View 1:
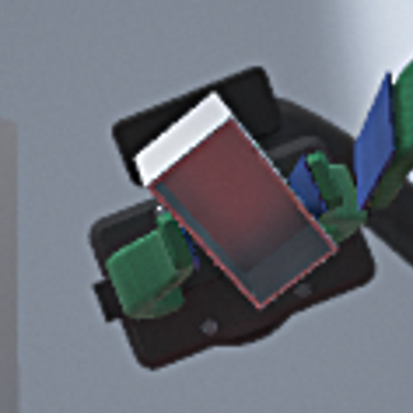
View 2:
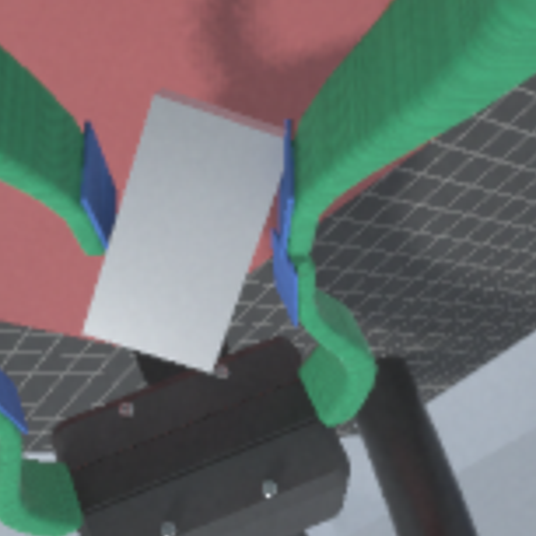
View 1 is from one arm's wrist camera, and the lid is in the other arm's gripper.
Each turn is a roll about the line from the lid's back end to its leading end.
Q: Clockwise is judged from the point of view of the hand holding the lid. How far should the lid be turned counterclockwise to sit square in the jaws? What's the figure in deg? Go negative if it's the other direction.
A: 19
